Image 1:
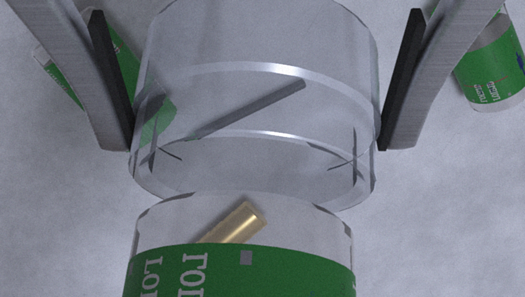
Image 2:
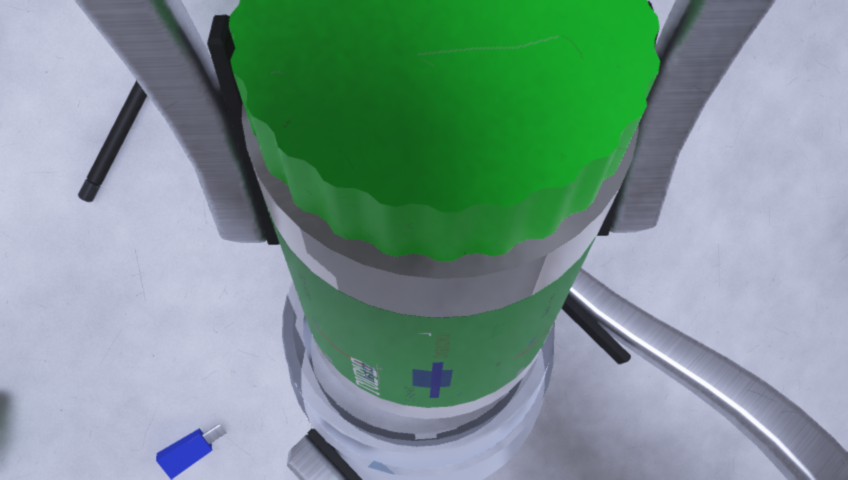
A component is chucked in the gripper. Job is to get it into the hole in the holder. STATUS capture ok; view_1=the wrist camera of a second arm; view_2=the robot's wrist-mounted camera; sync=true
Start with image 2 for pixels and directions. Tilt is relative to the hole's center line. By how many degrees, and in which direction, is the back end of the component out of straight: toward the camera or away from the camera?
3°, toward the camera
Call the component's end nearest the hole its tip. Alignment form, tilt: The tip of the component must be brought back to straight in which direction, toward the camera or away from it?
The tip must be brought back 3° toward the camera.
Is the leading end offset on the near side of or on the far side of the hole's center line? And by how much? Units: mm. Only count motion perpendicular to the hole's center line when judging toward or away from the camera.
Near side, 2 mm
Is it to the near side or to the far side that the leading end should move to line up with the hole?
Far side
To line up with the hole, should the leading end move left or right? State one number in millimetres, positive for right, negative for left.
-3
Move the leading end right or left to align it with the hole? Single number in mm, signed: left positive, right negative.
+3
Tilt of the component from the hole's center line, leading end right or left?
Left
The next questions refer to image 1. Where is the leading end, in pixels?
[245, 229]
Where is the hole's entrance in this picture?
[251, 185]
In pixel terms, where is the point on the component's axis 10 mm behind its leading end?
[242, 271]
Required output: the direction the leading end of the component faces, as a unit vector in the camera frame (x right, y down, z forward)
[0.05, -0.88, 0.47]
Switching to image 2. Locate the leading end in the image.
[428, 301]
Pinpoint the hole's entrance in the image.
[417, 315]
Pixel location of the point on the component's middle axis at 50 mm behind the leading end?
[435, 184]
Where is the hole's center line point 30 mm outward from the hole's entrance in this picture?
[412, 254]
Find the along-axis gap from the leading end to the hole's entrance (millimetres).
12 mm
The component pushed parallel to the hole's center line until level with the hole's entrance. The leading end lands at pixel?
[430, 323]
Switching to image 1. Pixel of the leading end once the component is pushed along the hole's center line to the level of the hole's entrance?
[249, 180]
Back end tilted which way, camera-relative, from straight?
Toward the camera.
